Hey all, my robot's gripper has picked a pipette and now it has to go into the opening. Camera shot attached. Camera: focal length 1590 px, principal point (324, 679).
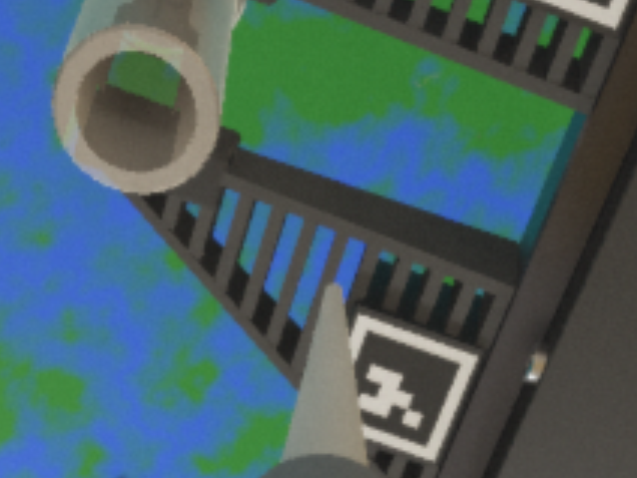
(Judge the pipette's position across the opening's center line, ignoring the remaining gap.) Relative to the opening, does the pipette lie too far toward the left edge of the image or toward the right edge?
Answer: It lies too far toward the right edge.

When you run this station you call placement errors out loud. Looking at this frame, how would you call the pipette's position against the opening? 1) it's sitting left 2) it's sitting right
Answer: 2

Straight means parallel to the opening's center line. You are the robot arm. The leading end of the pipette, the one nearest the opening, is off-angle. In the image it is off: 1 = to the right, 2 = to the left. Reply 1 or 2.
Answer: 1

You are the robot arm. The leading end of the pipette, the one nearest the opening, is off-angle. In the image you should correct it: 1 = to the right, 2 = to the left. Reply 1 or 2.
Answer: 2

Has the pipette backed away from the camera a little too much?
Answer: Yes

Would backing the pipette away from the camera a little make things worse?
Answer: Yes
